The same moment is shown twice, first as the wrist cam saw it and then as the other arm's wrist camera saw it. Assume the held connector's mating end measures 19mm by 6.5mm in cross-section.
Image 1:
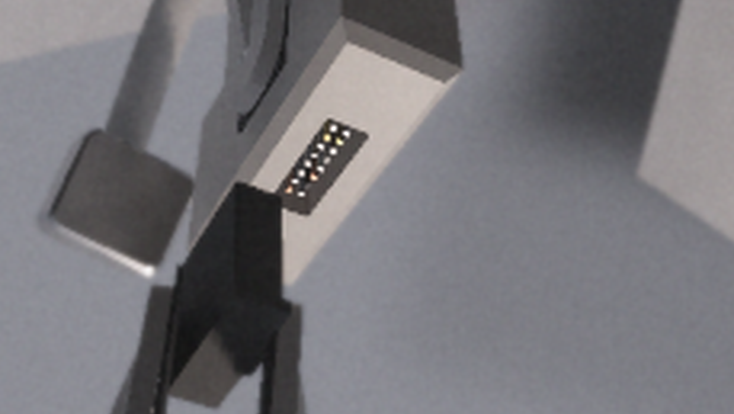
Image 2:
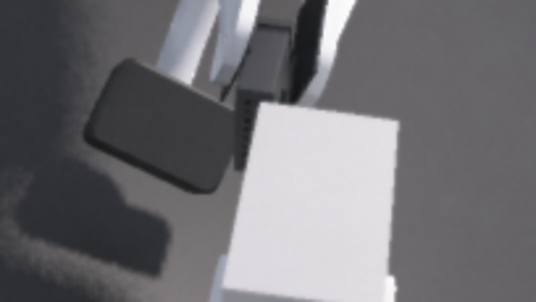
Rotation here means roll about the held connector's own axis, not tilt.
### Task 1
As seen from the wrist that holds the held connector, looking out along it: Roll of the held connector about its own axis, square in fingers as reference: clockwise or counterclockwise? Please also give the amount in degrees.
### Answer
clockwise, 20°
